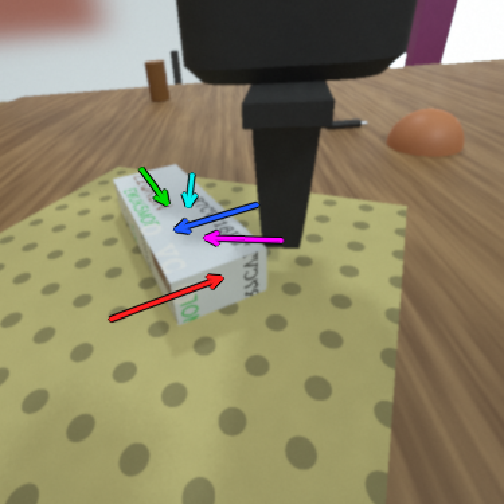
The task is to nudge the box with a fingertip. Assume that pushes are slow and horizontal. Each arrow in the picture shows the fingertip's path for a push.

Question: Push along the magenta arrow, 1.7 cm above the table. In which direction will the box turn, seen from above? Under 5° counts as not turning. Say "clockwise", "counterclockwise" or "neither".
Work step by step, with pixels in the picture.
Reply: The push goes from (281, 240) to (206, 237).
In the picture, it goes mostly left.
The center of mass is at (176, 225). Projected to the push's height, it's at (175, 218).
The push's line passes below the center of mass.
Pushing left, below the center of mass, turns it clockwise.
Answer: clockwise
